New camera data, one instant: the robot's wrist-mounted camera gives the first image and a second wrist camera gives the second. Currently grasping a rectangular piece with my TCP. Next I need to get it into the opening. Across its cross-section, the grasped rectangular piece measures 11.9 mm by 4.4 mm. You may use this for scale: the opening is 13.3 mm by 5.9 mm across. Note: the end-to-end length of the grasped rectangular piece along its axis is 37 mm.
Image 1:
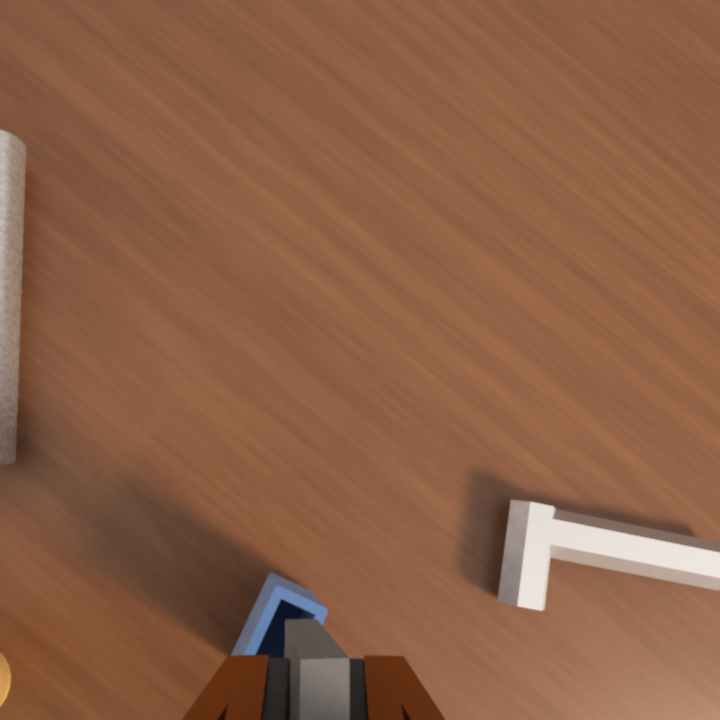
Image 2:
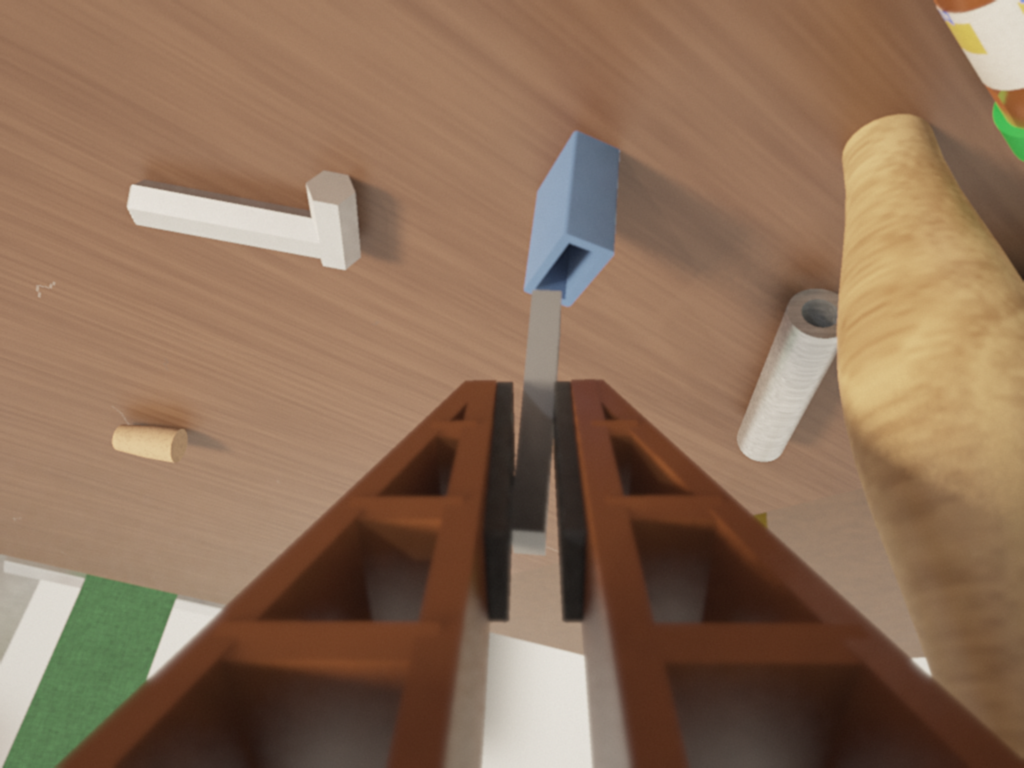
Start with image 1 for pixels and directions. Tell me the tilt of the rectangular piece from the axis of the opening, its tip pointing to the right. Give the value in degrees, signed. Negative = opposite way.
1
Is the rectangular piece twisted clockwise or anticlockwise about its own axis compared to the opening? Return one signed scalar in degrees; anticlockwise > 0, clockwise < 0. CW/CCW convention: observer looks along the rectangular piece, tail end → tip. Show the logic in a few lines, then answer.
Across its tip, its midline runs from (284, 664) to (316, 663)
Matched to the opening, that would run from (286, 657) to (314, 671)
So it's rolled about 25° anticlockwise
Answer: 25
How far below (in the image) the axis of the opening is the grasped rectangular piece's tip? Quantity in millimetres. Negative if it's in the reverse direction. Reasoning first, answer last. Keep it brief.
Tip at (300, 664), opening at (279, 649)
Gap along the axis ≈ 8.8 mm
Pushed straight in, it lands at (295, 652)
Its miss has a component of 3.4 px toward the bottom of the picture
Scale that way ≈ 7.01 px/mm
Offset = 3.4 / 7.01 = 0.5 mm
Answer: 0.5
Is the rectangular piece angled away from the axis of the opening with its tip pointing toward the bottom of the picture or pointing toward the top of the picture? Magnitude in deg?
Down, 3°
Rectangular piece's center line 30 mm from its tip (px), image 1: (317, 712)
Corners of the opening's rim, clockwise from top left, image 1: (281, 598), (315, 614), (277, 701), (241, 684)
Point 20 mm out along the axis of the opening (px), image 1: (287, 679)
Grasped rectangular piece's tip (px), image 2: (547, 312)
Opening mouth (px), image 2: (566, 272)
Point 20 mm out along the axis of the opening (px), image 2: (556, 374)
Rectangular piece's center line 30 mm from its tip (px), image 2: (532, 492)
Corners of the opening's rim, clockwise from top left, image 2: (568, 242), (602, 255), (565, 299), (534, 288)
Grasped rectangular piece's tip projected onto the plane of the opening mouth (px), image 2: (552, 269)
